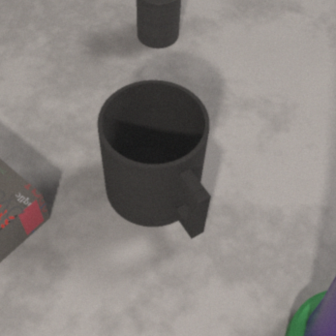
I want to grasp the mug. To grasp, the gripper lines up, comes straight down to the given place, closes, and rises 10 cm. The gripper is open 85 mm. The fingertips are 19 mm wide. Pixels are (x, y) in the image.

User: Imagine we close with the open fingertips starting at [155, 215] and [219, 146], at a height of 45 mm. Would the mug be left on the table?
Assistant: No.
